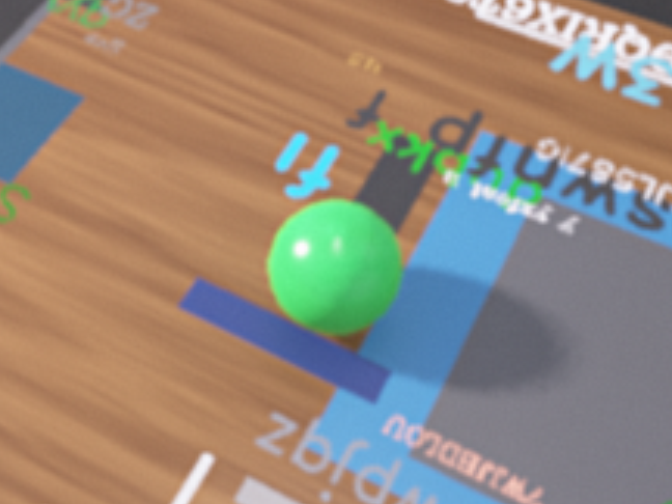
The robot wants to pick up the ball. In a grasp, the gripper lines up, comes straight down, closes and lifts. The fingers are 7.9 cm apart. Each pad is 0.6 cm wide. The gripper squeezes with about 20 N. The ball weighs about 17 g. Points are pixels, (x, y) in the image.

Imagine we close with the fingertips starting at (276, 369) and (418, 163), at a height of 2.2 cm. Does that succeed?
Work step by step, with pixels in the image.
Way in: clear.
The fingers overlap it by 1.6 cm from their tips.
Width at the pads: 3.5 cm
Once gripped, the pads press on it about 10° from head-on.
Weight: about 17 g
Center of mass: (335, 268), 0.3 cm horizontally from the middle of where it's gripped
The pads can hold that.
Answer: Yes
